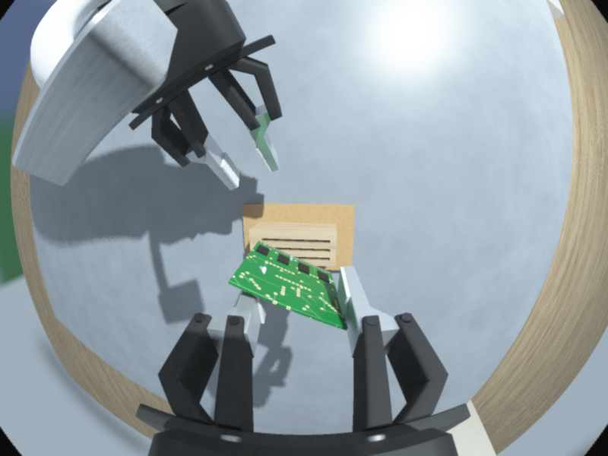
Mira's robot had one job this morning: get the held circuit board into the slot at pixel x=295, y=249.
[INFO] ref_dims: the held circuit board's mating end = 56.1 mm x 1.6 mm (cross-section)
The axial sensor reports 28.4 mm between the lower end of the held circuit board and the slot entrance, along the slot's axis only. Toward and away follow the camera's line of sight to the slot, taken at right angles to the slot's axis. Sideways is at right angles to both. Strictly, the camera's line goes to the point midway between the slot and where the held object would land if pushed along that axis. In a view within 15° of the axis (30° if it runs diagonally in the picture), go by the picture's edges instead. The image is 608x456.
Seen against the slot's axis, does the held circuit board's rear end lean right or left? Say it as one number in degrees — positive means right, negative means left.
5
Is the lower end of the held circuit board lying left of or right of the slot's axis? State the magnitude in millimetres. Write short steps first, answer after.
Leading end at (295, 258), slot at (295, 249)
Gap along the axis ≈ 28.4 mm
Pushed straight in, it lands at (299, 245)
Its miss has a component of 2.8 px right
Scale that way ≈ 1.22 px/mm
Offset = 2.8 / 1.22 = 2.3 mm
Answer: 2.3 mm right
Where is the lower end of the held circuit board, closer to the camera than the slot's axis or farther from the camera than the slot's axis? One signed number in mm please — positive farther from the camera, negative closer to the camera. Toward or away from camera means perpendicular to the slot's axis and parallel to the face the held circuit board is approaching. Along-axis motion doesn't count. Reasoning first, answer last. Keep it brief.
Leading end at (295, 258), slot at (295, 249)
Gap along the axis ≈ 28.4 mm
Pushed straight in, it lands at (299, 245)
Its miss has a component of 5.4 px closer to the camera
Scale that way ≈ 1.14 px/mm
Offset = 5.4 / 1.14 = 4.7 mm
Answer: -4.7
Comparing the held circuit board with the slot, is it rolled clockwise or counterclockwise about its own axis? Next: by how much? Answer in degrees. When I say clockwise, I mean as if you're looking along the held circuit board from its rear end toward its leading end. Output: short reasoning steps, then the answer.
Across its leading end, its midline runs from (259, 242) to (329, 272)
Matched to the slot, that would run from (256, 257) to (333, 257)
So it's rolled about 25° clockwise
Answer: 25° clockwise
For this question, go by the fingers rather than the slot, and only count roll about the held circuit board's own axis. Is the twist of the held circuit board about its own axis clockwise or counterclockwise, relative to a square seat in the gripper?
clockwise
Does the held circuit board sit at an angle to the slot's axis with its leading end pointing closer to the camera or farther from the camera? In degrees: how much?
4° farther
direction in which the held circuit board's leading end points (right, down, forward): [0.00, -0.18, 0.98]
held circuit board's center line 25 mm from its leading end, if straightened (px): (289, 272)
